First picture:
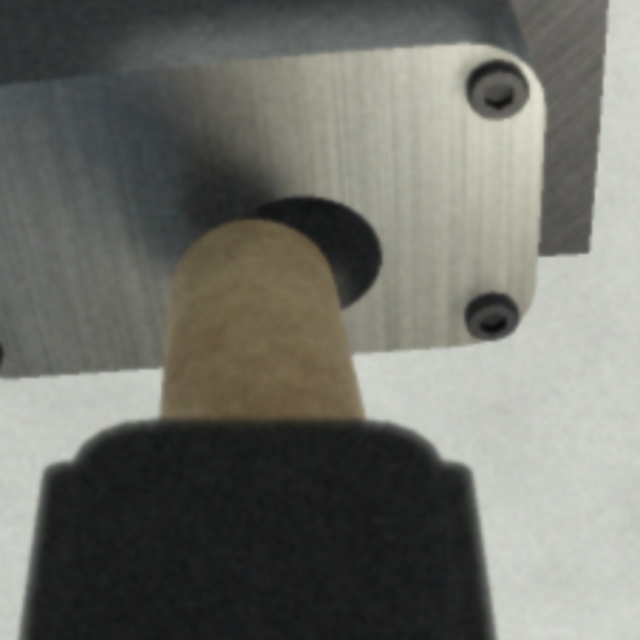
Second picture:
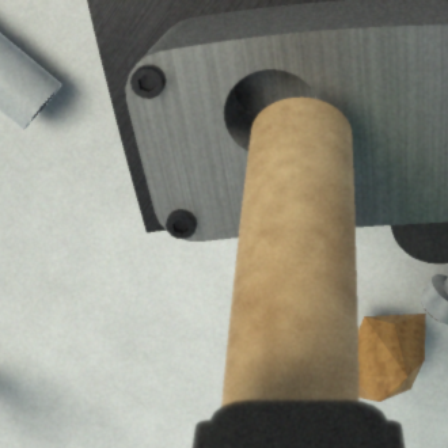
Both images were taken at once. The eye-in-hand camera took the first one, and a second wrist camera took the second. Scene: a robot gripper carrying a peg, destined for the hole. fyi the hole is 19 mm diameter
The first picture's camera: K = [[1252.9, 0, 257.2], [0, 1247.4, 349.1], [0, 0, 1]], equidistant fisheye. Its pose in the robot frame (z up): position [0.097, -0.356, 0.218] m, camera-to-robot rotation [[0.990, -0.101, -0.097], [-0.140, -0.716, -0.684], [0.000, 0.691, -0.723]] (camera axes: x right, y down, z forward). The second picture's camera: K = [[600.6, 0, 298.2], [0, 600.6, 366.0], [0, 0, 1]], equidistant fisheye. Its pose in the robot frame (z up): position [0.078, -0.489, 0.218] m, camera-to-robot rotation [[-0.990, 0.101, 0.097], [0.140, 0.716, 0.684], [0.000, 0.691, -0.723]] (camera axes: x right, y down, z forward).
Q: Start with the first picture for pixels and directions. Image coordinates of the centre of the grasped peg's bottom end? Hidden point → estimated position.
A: (252, 291)

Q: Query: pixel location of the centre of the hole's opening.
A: (302, 260)

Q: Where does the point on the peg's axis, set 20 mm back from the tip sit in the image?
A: (257, 365)

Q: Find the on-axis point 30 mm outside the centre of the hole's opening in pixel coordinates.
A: (309, 449)

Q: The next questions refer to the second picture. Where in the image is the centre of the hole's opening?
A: (271, 114)

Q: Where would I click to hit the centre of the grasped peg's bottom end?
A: (301, 129)

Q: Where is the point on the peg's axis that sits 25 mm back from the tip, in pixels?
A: (297, 230)

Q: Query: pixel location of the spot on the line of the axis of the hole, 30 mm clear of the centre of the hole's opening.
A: (264, 179)

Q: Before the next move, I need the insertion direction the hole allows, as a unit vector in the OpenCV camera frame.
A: [0.00, -0.69, 0.72]

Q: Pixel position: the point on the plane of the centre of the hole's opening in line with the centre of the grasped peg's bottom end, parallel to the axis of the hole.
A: (301, 117)

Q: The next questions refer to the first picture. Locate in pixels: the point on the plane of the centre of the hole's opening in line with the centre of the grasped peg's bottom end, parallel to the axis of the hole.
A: (252, 255)

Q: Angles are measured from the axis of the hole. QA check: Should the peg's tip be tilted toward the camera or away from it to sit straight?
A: The tip should be tilted 19° toward the camera.

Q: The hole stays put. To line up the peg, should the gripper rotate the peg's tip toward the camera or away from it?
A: Rotate the tip 19° toward the camera.

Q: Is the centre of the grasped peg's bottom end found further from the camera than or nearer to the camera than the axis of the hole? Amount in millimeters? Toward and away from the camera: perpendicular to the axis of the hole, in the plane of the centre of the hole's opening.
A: 0.9 mm nearer

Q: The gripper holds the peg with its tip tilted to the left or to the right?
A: The tip is tilted to the left.

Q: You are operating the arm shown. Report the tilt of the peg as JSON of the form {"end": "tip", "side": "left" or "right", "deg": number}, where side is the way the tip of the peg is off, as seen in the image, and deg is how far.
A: {"end": "tip", "side": "left", "deg": 2}

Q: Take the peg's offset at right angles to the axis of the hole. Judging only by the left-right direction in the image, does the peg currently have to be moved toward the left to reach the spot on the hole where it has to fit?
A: No

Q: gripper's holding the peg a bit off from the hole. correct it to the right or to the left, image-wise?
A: to the right
